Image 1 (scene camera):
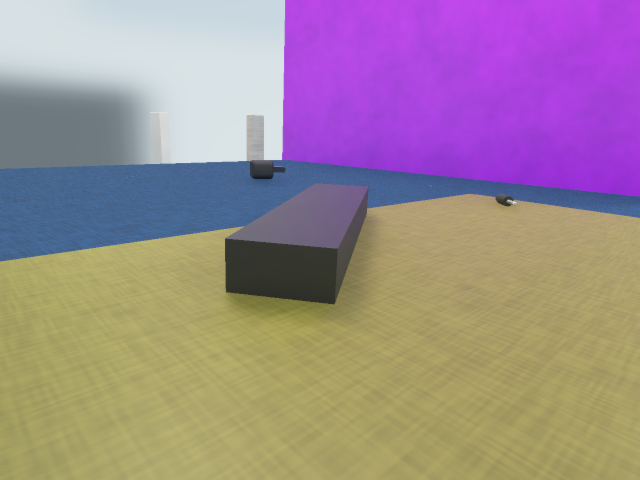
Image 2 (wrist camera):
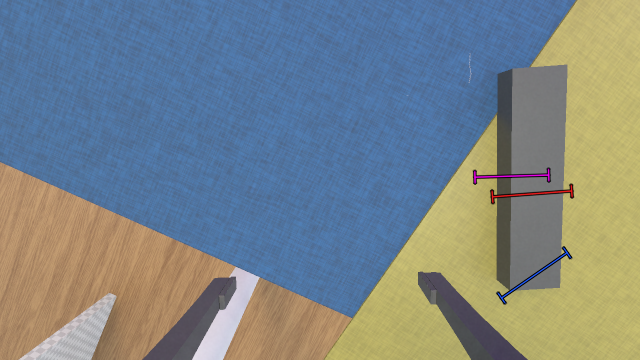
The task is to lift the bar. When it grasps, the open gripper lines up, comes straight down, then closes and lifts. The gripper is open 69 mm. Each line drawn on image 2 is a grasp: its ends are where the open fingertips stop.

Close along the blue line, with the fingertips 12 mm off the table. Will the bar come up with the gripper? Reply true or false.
false
